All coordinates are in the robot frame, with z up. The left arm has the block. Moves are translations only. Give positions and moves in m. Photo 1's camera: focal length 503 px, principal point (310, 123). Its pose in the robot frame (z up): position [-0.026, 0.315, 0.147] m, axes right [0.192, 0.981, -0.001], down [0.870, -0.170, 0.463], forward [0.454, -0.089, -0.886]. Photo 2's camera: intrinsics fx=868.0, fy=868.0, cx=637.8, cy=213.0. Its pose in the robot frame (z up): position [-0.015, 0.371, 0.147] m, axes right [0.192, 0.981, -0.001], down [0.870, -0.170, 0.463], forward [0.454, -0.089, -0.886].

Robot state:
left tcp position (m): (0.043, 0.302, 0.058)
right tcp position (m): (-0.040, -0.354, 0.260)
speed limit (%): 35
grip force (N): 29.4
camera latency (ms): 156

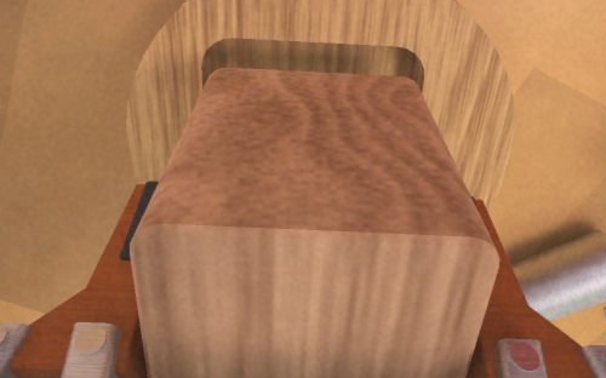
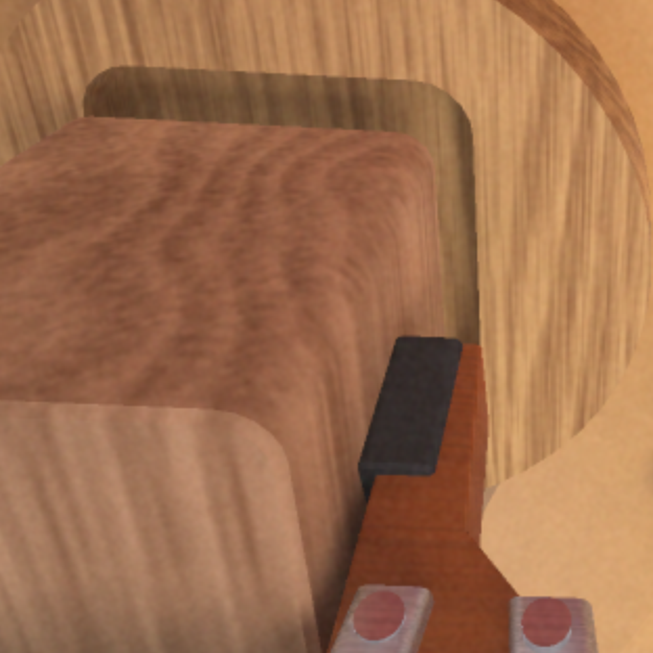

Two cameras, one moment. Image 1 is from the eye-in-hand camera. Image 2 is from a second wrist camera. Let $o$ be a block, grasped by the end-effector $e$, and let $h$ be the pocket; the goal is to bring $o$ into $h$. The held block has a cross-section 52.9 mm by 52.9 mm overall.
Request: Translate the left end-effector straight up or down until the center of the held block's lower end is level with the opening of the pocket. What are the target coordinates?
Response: (0.043, 0.302, 0.047)

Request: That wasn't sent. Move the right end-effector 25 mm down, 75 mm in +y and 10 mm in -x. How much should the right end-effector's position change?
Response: (-0.010, 0.075, -0.025)
